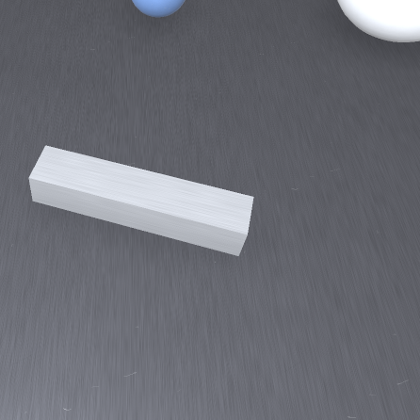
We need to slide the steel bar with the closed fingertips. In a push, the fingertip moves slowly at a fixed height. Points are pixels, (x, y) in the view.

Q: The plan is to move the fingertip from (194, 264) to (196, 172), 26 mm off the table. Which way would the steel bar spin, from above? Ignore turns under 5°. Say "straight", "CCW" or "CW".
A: CCW
